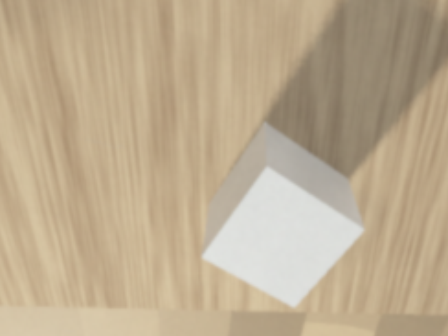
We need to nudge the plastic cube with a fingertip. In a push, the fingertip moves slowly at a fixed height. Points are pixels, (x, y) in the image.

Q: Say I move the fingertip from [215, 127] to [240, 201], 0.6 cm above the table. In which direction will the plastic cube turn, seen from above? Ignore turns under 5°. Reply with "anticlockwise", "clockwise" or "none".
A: anticlockwise
